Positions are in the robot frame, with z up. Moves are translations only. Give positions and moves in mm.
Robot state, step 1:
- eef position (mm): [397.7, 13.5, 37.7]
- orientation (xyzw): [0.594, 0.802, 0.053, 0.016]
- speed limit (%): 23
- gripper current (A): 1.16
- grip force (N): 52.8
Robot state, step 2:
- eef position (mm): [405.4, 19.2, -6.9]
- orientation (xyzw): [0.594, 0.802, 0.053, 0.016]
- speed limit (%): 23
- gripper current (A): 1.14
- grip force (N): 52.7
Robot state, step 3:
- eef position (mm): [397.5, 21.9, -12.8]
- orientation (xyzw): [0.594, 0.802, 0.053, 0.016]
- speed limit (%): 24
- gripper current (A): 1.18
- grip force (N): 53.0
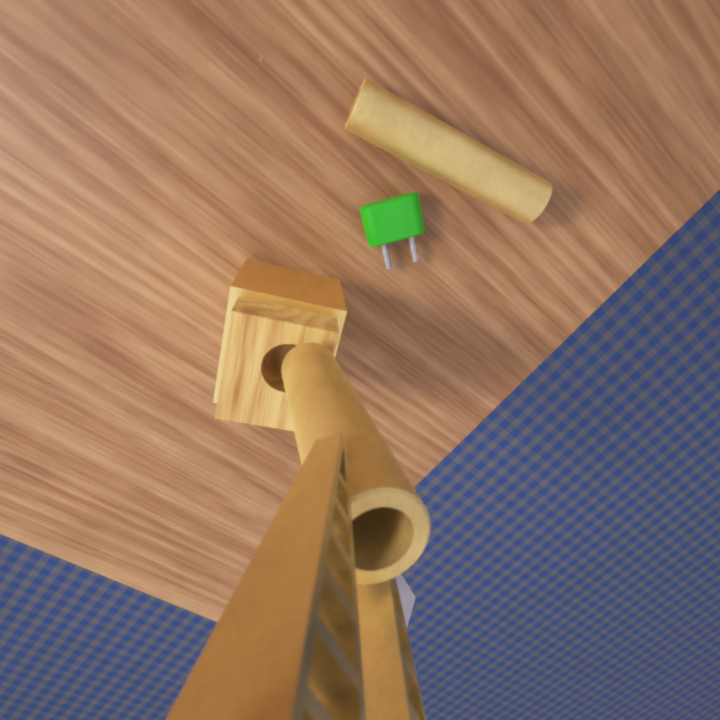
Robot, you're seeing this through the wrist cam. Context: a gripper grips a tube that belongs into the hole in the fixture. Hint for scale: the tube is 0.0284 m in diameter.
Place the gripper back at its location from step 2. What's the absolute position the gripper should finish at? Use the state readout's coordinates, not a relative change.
[405.4, 19.2, -6.9]
